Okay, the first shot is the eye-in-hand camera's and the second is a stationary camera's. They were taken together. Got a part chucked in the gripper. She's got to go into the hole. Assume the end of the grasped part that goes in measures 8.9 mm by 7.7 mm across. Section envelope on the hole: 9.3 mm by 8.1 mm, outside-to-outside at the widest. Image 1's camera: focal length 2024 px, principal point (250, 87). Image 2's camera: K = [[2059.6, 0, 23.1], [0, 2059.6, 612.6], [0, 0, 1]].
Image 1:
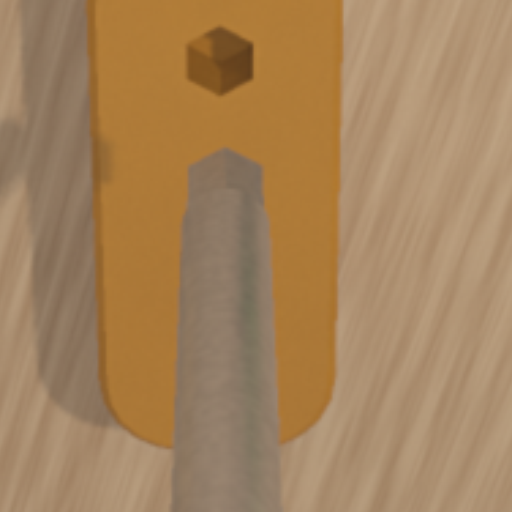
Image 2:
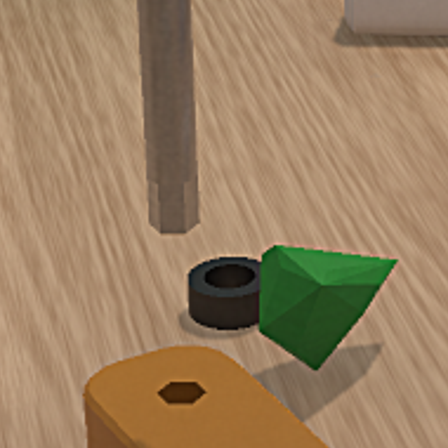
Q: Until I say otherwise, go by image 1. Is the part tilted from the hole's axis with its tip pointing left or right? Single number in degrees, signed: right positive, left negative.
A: 0
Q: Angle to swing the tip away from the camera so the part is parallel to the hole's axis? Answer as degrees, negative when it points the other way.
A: 1
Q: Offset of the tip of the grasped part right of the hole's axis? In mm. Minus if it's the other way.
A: 1
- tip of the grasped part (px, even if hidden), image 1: (225, 182)
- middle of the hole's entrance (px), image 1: (220, 61)
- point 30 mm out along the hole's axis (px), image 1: (219, 171)
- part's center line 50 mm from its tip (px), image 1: (226, 457)
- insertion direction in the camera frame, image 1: [-0.01, -0.40, 0.92]
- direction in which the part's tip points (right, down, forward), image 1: [-0.01, -0.41, 0.91]
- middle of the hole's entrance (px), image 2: (181, 392)
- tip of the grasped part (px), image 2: (174, 225)
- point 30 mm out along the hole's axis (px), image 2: (173, 246)
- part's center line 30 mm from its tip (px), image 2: (166, 63)
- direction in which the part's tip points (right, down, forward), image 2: [0.09, 0.79, 0.60]
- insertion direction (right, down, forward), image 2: [0.09, 0.80, 0.59]
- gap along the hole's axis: 34 mm
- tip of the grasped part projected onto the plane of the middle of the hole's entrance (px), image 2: (183, 390)
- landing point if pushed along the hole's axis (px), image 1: (224, 57)
